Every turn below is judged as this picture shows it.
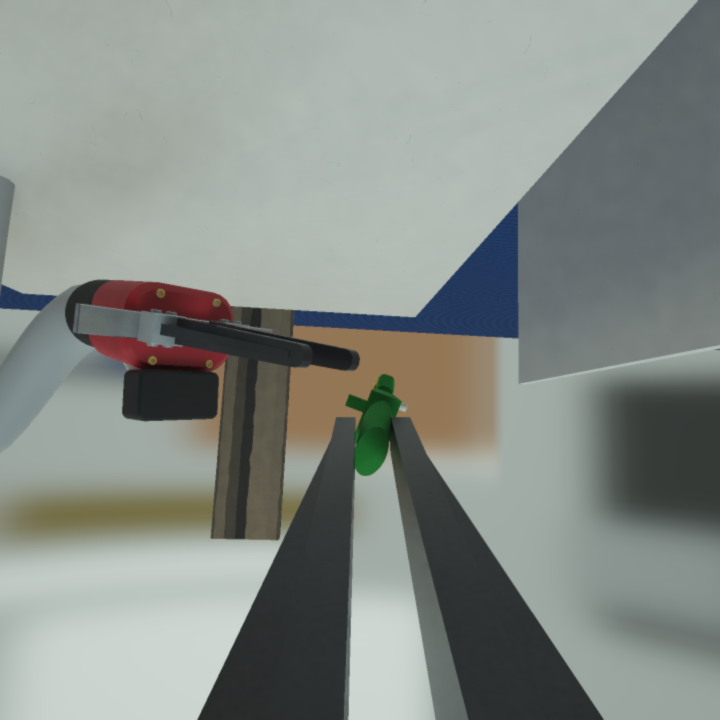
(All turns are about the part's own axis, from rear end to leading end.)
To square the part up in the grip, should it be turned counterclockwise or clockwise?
Counterclockwise

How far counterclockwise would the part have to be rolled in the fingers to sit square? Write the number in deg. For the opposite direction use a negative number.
20
